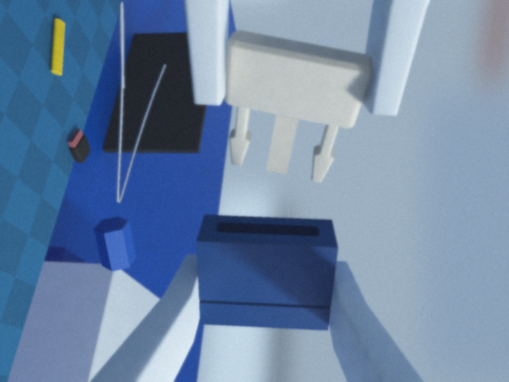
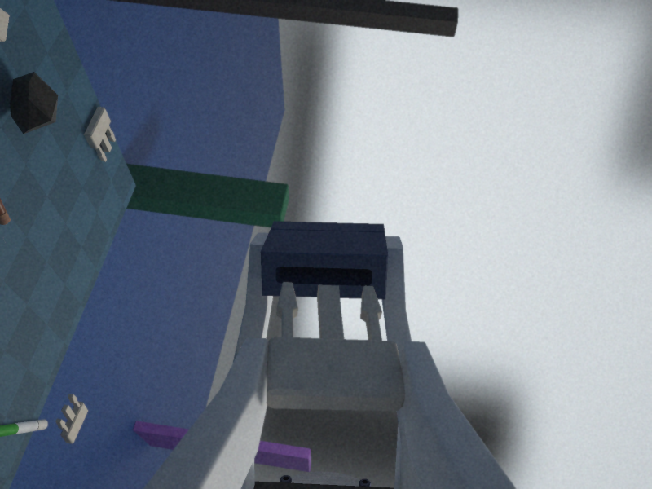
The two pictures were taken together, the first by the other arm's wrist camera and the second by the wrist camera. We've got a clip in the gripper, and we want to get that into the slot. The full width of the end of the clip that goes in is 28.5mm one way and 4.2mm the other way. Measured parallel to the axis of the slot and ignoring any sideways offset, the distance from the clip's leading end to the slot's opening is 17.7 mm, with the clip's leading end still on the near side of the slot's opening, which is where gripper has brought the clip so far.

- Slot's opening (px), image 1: [267, 229]
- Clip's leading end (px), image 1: [277, 168]
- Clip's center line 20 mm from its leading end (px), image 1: [288, 110]
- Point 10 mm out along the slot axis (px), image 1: [268, 198]
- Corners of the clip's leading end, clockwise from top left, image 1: [234, 154], [322, 172], [321, 182], [231, 164]
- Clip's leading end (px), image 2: [327, 289]
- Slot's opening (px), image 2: [323, 276]
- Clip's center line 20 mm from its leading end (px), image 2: [332, 345]
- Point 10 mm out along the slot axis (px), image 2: [321, 289]
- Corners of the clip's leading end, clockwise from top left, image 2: [282, 281], [373, 286], [371, 296], [281, 292]
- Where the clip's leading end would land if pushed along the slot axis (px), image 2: [330, 265]
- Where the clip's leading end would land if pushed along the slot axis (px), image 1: [274, 222]
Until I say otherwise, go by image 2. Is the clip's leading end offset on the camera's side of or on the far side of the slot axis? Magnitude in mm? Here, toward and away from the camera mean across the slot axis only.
4 mm to the camera's side
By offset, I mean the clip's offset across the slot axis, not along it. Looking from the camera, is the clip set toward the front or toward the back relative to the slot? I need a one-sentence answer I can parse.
It is set toward the front.
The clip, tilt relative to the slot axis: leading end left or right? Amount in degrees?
8° left
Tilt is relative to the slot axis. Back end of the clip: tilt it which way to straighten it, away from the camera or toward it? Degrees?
Toward the camera, 19°
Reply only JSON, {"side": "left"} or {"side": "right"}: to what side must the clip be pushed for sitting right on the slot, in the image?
{"side": "left"}
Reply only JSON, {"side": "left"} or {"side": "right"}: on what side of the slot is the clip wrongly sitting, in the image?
{"side": "right"}
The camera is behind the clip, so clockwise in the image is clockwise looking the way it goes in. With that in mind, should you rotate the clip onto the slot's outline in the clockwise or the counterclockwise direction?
Rotate it in the counterclockwise direction.
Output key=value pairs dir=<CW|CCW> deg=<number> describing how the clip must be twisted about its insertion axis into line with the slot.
dir=CCW deg=6
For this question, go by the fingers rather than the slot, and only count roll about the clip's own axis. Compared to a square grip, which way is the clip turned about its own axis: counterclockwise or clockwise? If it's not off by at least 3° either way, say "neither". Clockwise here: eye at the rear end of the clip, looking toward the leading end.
Clockwise
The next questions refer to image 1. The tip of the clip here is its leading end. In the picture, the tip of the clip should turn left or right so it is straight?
right
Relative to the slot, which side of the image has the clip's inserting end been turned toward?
Left
